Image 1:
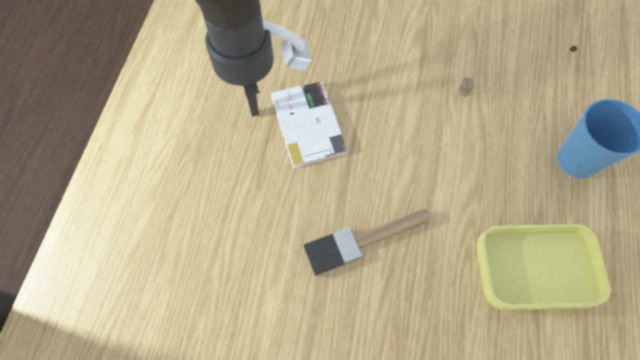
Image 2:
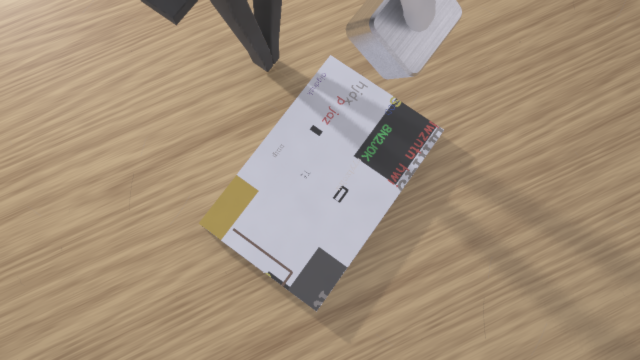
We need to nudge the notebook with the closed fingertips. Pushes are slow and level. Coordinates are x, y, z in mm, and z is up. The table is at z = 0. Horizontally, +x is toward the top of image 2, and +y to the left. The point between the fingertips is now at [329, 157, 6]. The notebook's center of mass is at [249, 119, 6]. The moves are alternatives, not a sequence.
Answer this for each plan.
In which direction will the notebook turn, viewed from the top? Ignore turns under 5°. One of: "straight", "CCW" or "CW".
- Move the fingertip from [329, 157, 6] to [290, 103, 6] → CW
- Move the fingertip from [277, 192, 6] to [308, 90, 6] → CW
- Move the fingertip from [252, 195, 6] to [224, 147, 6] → CCW
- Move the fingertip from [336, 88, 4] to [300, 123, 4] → CCW
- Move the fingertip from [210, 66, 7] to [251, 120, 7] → straight
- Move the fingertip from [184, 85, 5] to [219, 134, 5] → CW
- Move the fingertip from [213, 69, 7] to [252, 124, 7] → straight
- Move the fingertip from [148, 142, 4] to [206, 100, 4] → CCW
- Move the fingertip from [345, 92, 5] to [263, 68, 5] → CW
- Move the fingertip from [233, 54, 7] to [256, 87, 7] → CCW
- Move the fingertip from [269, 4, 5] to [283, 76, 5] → CCW
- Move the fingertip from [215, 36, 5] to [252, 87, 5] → CCW
